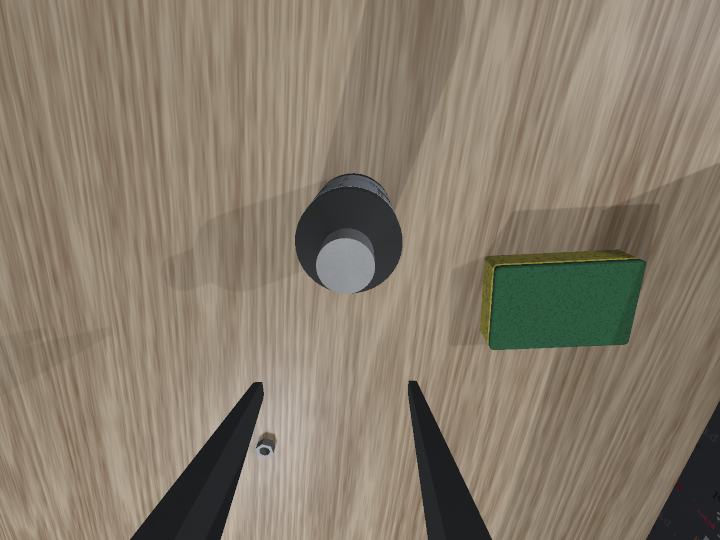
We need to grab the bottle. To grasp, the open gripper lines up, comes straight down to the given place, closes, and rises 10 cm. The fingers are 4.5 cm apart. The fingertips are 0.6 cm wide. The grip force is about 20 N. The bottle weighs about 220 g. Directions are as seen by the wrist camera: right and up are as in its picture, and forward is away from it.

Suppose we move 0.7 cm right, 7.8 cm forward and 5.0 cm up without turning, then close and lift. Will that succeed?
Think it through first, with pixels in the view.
Open fingertips: [314, 243] and [401, 242]
Their height above the table: 10.8 cm
Way in: clear.
The fingers overlap it by 2.1 cm from their tips.
Width at the pads: 2.8 cm
Once gripped, the pads press on it about 5° from head-on.
Weight: about 220 g
Center of mass: [350, 228], 0.5 cm horizontally from the middle of where it's gripped
The pads can hold that.
Answer: Yes

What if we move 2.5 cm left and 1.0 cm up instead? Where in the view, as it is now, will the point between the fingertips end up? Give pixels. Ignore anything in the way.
[256, 354]

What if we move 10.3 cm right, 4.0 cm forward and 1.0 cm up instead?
[586, 332]

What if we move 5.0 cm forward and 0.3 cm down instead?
[342, 357]

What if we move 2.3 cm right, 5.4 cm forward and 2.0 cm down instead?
[393, 392]
